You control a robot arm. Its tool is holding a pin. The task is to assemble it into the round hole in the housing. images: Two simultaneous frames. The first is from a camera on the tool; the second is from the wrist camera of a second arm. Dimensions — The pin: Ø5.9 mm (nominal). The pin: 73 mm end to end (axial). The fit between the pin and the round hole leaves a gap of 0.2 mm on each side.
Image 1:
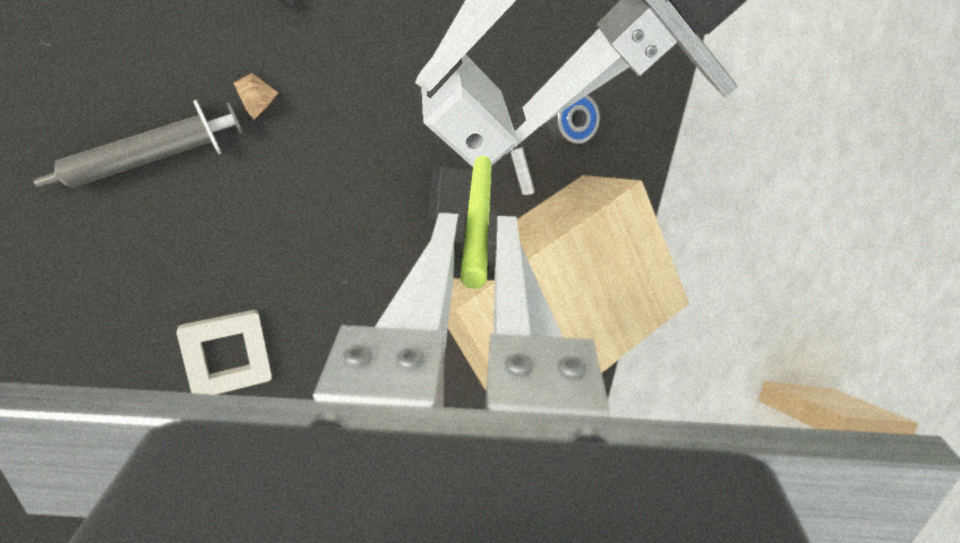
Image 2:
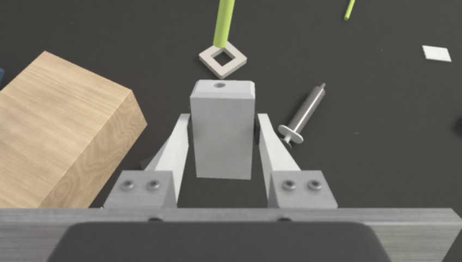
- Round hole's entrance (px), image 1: (475, 142)
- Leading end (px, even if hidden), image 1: (482, 163)
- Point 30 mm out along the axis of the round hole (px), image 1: (483, 183)
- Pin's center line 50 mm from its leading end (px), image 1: (477, 231)
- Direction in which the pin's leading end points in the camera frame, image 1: [0.04, -0.51, 0.86]
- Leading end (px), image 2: (219, 46)
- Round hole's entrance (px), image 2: (218, 84)
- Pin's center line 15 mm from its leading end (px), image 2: (225, 12)
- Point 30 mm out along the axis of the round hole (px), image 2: (217, 22)
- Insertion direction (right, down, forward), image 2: [0.00, 0.85, 0.52]
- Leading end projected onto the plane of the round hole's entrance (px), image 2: (220, 86)
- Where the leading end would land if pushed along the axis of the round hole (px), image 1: (476, 137)
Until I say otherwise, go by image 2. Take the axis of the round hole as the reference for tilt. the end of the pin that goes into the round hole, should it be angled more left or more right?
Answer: right
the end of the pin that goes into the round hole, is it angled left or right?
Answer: left
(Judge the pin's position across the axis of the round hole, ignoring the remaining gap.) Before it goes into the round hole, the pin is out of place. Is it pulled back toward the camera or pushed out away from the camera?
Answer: Pulled back
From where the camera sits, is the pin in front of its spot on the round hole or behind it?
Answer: in front
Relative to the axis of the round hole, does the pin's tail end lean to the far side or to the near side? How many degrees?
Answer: Near side, 1°
